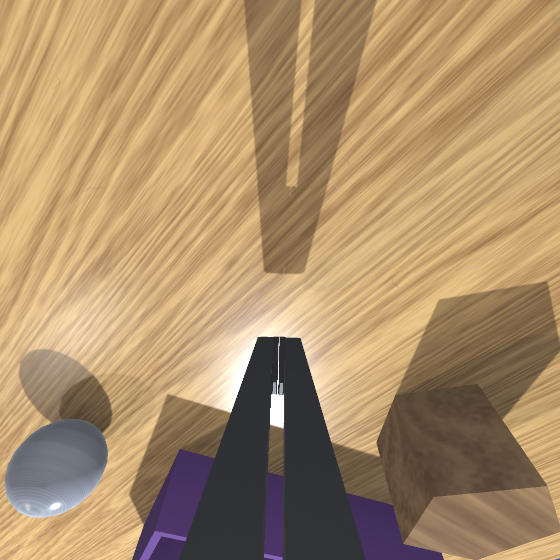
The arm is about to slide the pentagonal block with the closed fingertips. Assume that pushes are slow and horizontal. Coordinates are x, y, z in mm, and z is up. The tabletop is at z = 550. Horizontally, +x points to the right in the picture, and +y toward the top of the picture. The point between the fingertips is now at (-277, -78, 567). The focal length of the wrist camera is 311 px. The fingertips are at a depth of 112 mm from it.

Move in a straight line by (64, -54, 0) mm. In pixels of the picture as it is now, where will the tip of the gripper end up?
(422, 437)

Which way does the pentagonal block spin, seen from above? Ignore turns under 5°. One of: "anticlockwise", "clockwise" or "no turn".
no turn
